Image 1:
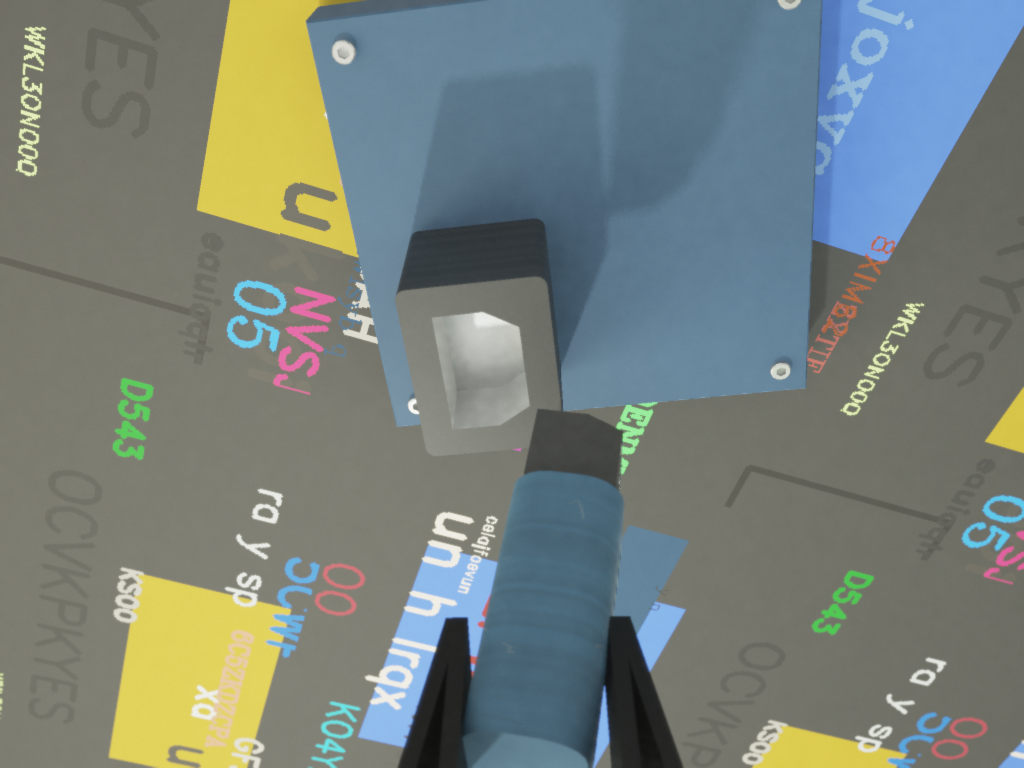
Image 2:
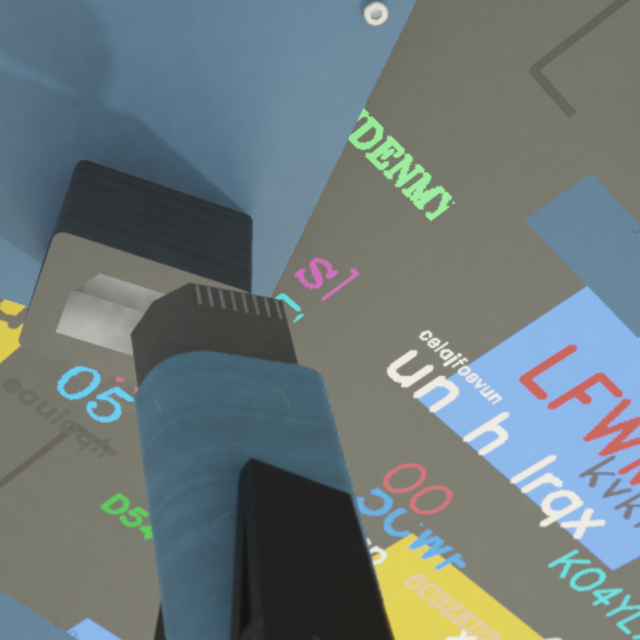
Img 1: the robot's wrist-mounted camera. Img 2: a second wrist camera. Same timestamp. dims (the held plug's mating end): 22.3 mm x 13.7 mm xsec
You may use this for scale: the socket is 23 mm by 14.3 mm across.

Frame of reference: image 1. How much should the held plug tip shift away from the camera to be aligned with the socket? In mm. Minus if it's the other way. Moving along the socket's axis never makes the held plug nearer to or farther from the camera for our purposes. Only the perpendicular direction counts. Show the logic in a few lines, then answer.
Image 1: leading end at (580, 454), socket at (483, 371)
Image 2: leading end at (215, 317), socket at (133, 320)
Let g be the gap along the axis, d the offset away from image 1's camera, and s the offset to the right in image 1
s ≈ 16.4 mm
In image 1 it looks 12.4 mm out along the axis: 0.52 g + 0.85 d - 0.08 s = 12.4
In image 2 it looks 12.2 mm across the axis (right is positive): 0.96 d + 0.28 s = 12.2
Solving: g = 13.4 mm, d = 7.9 mm
Answer: -7.9

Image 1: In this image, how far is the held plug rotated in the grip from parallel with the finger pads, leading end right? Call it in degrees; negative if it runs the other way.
10

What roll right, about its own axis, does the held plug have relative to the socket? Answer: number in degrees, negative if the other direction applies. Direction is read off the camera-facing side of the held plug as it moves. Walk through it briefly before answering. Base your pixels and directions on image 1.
Across its leading end, its midline runs from (540, 449) to (622, 459)
Matched to the socket, that would run from (540, 451) to (621, 456)
So it's rolled about 6° right
Answer: 6

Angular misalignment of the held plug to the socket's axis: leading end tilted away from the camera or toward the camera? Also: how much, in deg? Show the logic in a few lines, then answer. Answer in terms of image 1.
If it were straight, the held plug would be seen about 36° from end-on
It's seen about 54° from end-on
Its tail end leans 54 - 36 = 18° away from the camera, so its leading end points toward the camera
Answer: 18 degrees toward

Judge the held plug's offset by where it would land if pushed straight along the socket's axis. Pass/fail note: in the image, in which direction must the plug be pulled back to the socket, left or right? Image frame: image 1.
Left

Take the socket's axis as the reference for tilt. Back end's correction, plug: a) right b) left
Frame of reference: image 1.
a
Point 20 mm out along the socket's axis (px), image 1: (478, 438)
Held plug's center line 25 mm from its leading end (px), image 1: (557, 588)
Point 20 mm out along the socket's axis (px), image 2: (119, 399)
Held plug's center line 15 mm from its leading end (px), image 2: (232, 401)
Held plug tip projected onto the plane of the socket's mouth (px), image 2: (218, 267)
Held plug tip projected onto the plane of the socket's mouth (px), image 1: (577, 408)
